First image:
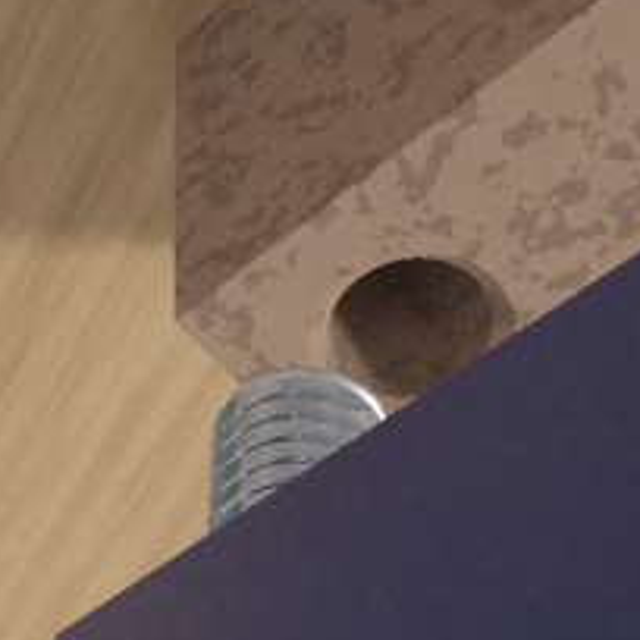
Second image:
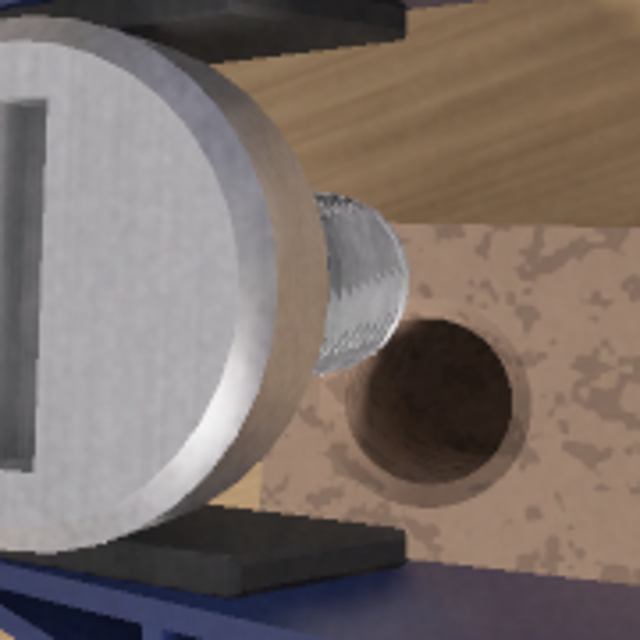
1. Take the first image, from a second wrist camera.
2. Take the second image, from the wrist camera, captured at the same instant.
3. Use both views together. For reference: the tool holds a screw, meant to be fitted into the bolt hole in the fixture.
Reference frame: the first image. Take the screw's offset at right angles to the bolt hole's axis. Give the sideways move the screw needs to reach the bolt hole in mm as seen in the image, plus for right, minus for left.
+11 mm

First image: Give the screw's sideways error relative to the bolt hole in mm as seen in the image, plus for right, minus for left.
-11 mm

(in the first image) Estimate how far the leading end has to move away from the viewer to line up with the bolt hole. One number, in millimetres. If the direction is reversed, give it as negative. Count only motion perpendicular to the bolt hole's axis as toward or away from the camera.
7

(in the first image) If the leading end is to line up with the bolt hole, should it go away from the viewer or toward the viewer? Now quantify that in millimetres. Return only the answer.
away, 7 mm

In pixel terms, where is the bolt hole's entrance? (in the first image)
(411, 343)

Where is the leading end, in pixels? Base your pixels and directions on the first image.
(301, 432)

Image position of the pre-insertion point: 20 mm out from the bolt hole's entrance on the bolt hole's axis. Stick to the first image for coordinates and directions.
(430, 485)

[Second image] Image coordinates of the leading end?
(323, 282)

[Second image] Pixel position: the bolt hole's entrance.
(423, 402)

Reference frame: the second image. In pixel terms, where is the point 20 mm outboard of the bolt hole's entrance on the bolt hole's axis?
(381, 417)

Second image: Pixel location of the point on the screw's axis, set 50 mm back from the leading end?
(82, 283)

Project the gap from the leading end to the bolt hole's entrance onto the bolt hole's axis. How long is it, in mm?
18 mm

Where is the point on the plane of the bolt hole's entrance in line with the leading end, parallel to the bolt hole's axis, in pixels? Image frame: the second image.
(366, 282)

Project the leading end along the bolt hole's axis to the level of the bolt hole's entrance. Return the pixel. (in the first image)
(292, 302)

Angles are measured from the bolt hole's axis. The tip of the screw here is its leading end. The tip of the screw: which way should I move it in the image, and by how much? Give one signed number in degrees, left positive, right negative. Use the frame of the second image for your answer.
4°

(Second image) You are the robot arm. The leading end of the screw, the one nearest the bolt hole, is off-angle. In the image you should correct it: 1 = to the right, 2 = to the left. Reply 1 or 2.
2

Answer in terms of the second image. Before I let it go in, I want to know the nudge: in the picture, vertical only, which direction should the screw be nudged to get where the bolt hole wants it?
Down

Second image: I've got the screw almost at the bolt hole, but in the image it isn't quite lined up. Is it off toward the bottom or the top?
top
